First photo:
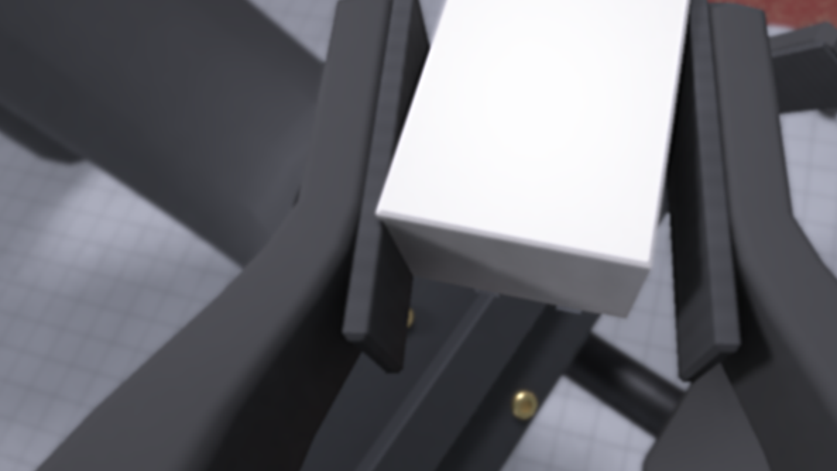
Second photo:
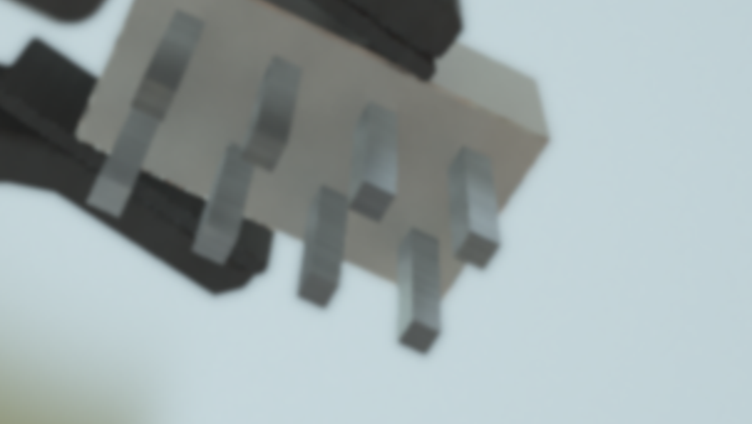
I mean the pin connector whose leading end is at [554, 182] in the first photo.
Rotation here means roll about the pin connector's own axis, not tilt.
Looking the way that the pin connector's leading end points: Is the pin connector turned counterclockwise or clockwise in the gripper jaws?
clockwise
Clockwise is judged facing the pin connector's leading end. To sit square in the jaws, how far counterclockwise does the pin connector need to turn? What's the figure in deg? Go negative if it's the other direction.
-10
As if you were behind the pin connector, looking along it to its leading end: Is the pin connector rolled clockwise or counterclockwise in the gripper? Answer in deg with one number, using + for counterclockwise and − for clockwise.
-10
